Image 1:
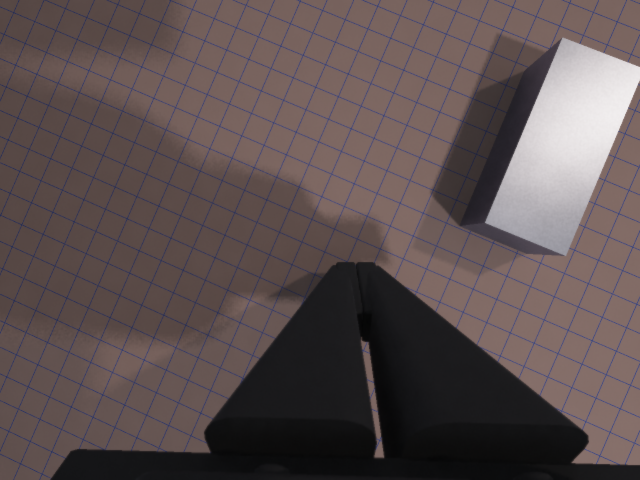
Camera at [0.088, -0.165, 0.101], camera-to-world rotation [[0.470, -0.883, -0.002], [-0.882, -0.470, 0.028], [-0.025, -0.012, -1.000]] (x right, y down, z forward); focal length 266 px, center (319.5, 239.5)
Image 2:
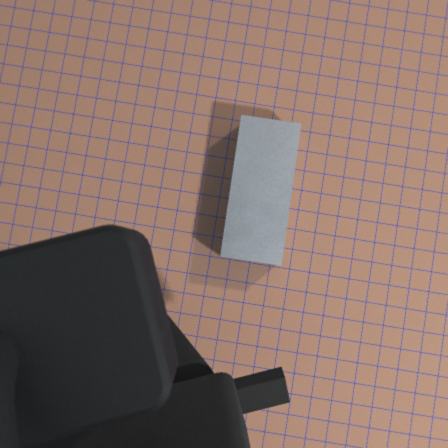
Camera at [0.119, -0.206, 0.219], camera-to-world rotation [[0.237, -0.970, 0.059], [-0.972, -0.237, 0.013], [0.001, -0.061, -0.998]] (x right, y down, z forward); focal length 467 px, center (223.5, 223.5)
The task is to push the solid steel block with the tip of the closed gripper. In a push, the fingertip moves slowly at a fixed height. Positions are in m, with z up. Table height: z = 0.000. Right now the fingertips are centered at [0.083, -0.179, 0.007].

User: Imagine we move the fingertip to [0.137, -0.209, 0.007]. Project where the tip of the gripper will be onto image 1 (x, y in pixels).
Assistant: [505, 178]

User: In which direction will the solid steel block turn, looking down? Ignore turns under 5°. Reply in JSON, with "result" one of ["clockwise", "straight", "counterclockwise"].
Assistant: {"result": "counterclockwise"}

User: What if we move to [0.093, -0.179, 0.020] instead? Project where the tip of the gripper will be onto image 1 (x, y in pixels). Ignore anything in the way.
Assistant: [376, 250]

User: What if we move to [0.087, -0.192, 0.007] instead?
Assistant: [393, 282]
